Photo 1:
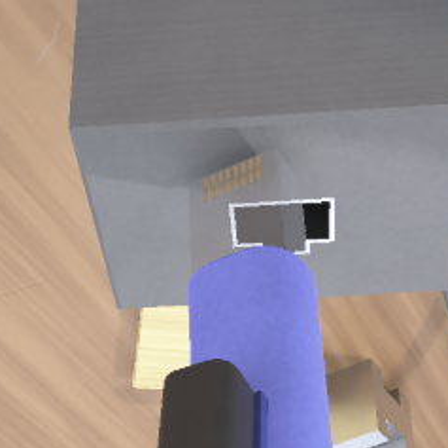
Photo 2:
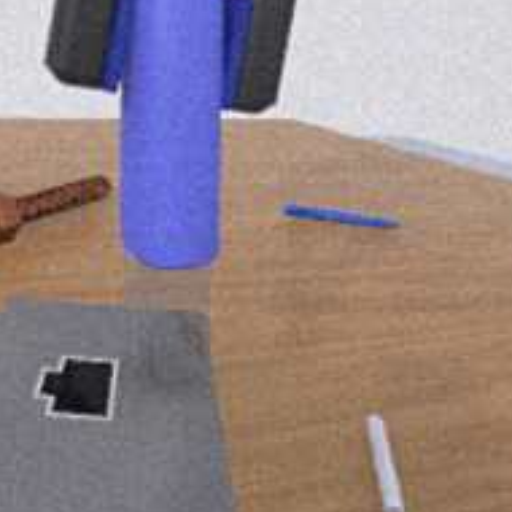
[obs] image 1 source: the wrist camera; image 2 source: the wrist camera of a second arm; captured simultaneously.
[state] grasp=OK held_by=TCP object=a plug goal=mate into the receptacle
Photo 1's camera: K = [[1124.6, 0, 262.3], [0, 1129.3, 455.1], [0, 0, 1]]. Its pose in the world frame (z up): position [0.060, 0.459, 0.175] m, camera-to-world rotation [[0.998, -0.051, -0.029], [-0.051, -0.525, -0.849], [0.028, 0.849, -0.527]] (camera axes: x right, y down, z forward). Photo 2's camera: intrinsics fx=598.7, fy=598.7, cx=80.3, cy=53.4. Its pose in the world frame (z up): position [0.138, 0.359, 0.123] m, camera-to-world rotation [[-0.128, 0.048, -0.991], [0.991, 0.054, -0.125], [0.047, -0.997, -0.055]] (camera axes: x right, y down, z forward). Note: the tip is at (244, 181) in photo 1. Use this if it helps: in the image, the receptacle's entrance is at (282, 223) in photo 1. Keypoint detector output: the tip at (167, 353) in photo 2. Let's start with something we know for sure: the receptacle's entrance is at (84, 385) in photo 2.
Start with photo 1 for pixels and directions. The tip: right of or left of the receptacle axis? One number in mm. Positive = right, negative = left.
-4.5

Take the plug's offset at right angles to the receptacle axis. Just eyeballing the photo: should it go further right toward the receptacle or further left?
It should go further right.

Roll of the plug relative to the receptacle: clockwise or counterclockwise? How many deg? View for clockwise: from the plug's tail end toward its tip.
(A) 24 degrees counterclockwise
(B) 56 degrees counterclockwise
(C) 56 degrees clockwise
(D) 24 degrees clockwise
A

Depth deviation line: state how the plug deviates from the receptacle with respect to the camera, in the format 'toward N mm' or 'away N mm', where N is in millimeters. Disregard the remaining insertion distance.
toward 11.1 mm

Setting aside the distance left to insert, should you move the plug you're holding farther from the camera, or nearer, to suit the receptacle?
Farther

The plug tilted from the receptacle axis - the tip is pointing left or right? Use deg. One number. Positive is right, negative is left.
-1
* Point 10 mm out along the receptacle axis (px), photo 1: (286, 285)
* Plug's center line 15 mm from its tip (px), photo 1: (251, 282)
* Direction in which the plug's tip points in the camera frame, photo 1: [-0.06, -0.87, 0.49]
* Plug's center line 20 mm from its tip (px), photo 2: (168, 213)
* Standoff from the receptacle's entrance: 2.9 mm
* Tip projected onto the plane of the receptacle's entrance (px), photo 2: (167, 373)
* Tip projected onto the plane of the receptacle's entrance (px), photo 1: (243, 162)
